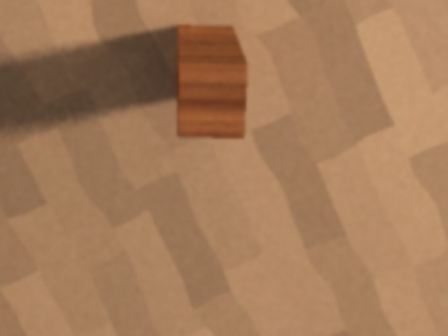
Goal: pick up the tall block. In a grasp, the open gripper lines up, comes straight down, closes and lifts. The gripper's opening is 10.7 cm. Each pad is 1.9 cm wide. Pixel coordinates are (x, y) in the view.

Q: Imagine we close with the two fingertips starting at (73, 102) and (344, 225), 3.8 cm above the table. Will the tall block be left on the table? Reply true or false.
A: true
